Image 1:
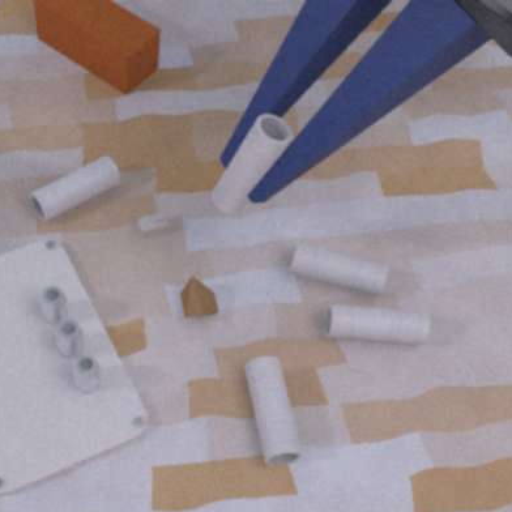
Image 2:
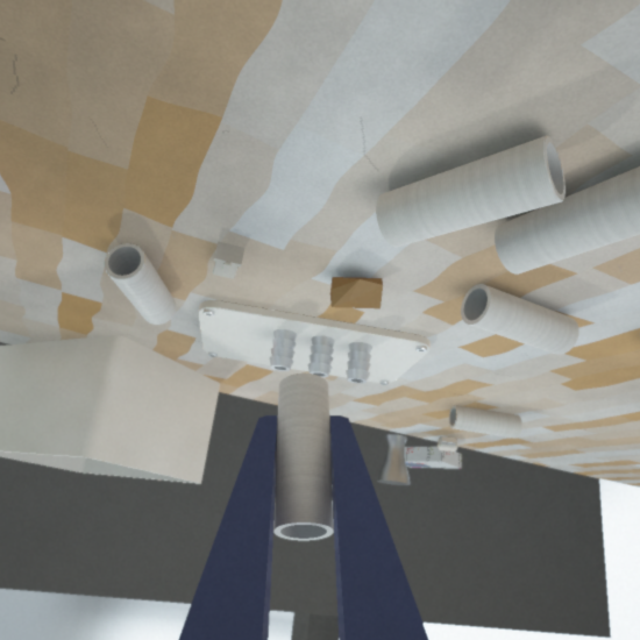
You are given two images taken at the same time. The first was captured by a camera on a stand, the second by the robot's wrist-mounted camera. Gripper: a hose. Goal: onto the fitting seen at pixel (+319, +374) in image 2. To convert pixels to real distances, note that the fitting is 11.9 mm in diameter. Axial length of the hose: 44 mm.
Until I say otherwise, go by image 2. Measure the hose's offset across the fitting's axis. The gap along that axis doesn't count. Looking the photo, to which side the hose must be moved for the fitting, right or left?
Right
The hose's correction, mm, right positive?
5.2 mm
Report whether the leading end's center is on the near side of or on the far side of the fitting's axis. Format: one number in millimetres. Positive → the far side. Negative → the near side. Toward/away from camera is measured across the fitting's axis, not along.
-83.8
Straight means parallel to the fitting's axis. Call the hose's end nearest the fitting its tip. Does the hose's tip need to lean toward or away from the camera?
It needs to lean toward the camera.
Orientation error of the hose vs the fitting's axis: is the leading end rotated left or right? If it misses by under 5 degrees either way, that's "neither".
Left
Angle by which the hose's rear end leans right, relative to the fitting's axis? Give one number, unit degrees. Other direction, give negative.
7
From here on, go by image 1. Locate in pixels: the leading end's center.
(228, 200)
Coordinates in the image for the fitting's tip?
(68, 328)
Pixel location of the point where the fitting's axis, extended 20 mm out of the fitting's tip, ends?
(66, 304)
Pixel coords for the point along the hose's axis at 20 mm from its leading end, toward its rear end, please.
(247, 170)
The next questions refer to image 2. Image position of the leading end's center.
(303, 386)
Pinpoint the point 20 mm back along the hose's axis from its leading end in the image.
(303, 445)
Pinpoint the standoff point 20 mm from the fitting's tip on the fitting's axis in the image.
(314, 415)
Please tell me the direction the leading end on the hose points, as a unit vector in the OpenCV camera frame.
[0.00, -0.80, 0.61]
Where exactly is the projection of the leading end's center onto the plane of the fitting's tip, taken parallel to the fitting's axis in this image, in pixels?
(314, 302)
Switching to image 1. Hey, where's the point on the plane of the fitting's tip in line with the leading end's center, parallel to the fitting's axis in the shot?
(220, 239)
